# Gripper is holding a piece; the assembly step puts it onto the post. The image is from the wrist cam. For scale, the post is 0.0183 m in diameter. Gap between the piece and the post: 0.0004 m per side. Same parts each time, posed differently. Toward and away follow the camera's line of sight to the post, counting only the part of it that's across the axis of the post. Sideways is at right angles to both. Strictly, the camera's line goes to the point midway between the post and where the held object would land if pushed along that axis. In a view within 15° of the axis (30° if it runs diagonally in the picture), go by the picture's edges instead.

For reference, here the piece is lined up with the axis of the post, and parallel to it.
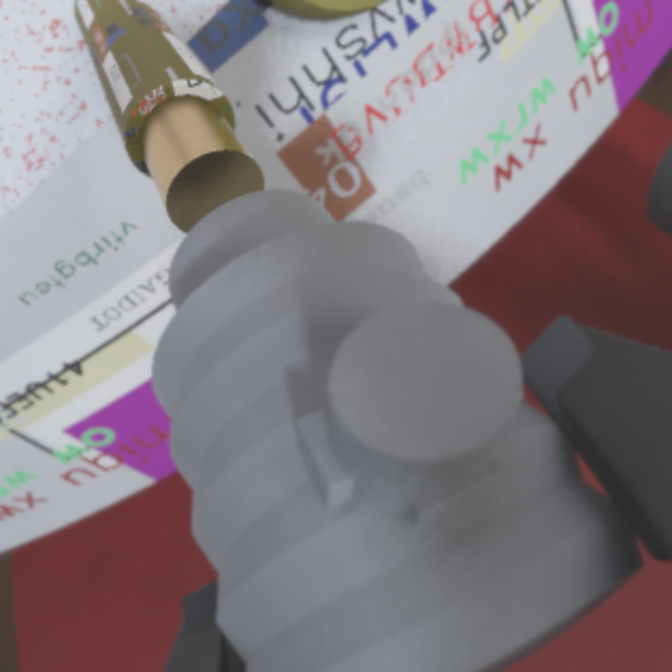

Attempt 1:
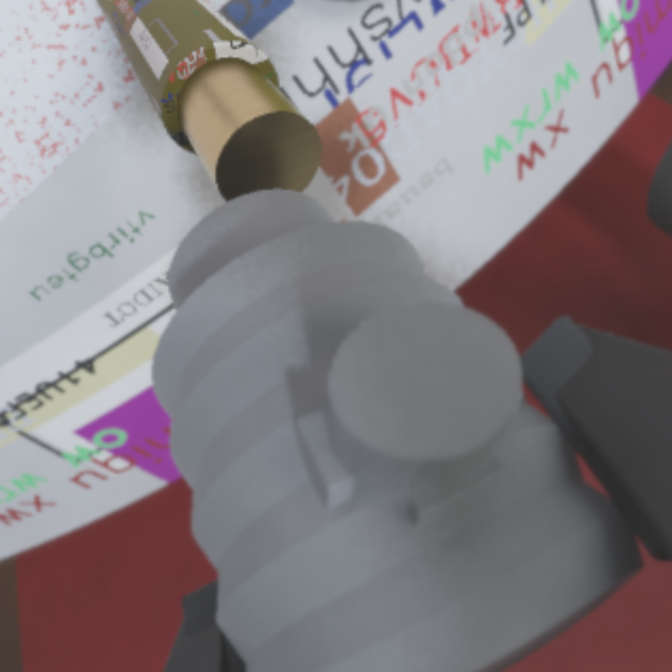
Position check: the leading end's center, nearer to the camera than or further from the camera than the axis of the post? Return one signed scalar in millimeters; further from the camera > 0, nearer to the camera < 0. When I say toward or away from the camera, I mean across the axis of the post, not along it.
6.7

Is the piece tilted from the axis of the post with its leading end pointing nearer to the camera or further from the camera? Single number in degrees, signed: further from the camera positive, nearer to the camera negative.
0

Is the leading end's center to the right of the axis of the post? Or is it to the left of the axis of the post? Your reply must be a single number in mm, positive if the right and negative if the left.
-10.3

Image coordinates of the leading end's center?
(253, 263)

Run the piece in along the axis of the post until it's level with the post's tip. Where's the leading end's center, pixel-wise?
(233, 226)

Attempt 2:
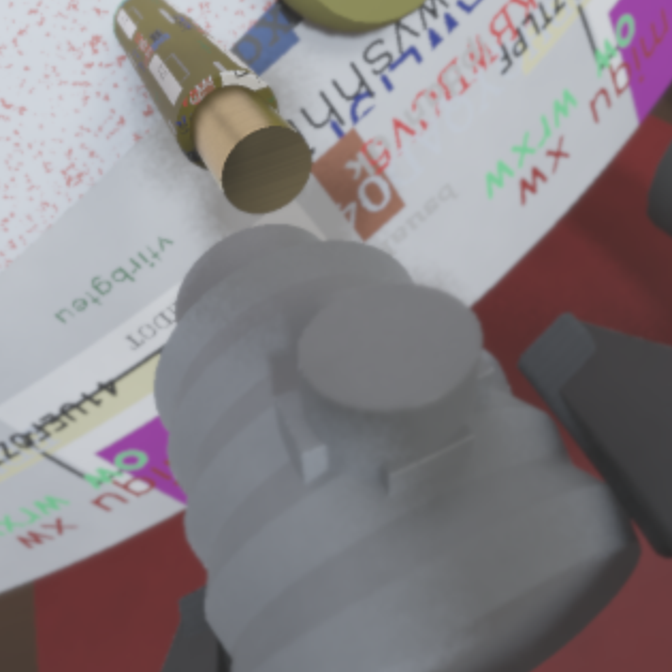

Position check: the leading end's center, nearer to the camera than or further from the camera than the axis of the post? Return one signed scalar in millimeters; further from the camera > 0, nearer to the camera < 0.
3.1

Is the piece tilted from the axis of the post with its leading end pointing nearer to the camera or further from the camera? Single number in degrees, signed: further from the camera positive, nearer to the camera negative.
5

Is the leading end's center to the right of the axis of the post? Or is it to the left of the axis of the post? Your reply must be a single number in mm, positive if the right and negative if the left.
-13.2

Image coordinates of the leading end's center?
(257, 298)

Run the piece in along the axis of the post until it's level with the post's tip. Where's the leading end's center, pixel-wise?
(216, 222)

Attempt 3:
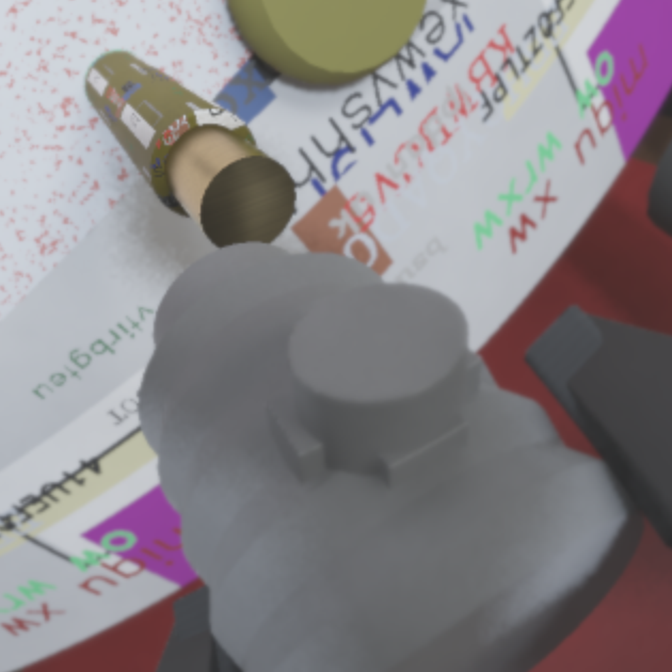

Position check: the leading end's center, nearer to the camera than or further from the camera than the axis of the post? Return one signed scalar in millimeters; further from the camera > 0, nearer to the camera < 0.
5.6

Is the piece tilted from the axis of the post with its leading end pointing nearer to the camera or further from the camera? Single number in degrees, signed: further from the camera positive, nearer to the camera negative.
0

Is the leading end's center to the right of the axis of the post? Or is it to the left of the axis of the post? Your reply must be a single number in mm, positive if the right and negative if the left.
-13.8

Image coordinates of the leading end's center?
(235, 318)

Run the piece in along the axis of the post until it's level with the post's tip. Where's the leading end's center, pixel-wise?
(206, 277)

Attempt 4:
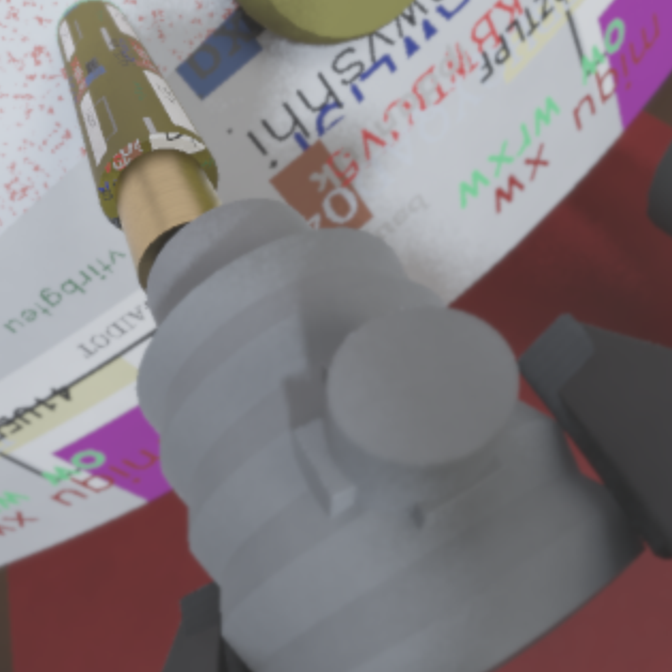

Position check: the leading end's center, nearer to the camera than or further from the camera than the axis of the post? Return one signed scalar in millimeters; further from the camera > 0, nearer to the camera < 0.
-2.6

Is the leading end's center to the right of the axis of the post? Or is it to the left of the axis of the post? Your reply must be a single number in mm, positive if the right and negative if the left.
5.0

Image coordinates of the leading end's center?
(231, 273)

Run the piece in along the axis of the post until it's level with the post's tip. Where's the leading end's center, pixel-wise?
(215, 241)

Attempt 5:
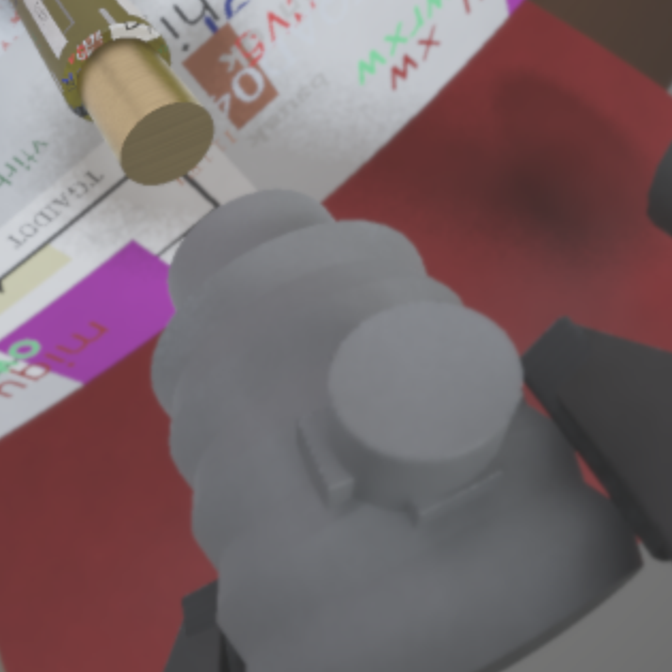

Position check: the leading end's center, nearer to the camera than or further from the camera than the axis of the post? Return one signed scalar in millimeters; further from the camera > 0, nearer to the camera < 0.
3.4

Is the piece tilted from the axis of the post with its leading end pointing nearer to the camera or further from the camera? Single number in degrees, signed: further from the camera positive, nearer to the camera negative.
15

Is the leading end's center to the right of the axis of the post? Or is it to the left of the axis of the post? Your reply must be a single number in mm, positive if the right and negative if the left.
0.2

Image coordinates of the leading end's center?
(253, 263)

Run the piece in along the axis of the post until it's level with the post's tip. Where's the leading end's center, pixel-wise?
(177, 155)

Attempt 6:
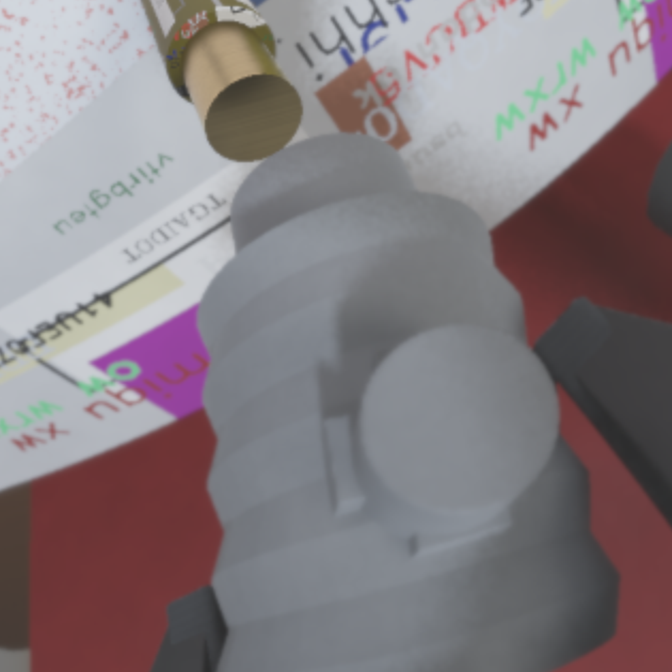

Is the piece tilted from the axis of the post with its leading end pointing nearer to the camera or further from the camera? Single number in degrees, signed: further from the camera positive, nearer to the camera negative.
-3

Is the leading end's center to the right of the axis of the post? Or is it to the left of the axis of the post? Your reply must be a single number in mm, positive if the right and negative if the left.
3.1

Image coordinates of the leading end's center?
(320, 203)

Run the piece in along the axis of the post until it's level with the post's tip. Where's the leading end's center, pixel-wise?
(269, 112)

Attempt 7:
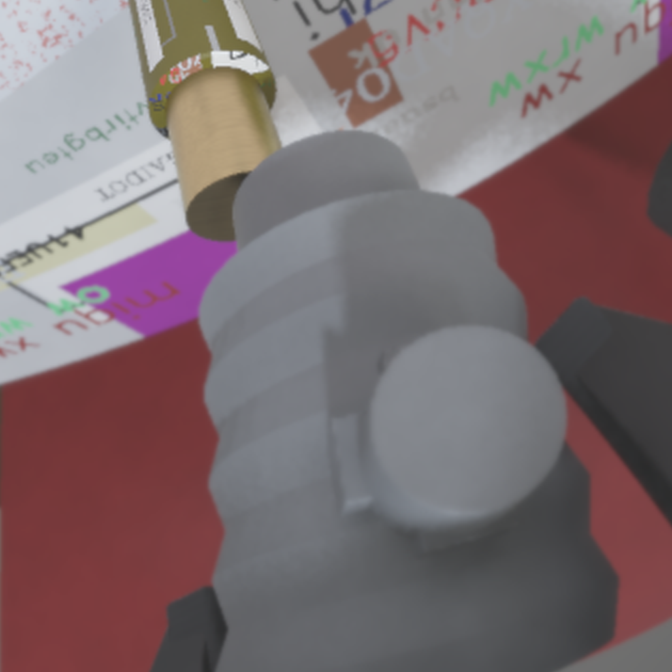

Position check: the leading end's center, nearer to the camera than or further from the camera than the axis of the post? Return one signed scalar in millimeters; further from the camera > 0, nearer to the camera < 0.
-4.1

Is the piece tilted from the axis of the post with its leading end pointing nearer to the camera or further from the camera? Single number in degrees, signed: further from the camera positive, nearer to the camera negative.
7

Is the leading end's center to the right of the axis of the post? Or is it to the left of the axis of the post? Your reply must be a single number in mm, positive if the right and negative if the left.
12.0

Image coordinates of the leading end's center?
(323, 200)

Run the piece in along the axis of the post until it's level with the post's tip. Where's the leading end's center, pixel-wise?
(311, 168)
